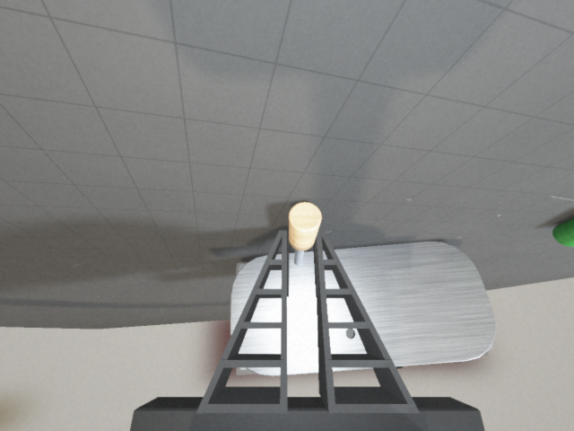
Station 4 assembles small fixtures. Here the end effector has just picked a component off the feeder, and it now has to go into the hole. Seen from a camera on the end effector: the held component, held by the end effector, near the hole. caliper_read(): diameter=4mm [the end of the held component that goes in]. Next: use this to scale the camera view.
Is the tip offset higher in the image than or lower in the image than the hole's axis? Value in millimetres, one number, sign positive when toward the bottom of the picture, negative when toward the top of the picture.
-35
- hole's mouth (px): (350, 333)
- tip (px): (297, 261)
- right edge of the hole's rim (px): (355, 333)
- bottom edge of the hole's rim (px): (350, 339)
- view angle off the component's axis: 14°
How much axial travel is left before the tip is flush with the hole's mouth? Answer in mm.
Can't tell exactly from nearly end-on: probably 0 to 12 mm. A look from the side would help.
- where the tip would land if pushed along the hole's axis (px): (297, 261)
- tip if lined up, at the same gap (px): (350, 333)
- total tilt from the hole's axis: 3°
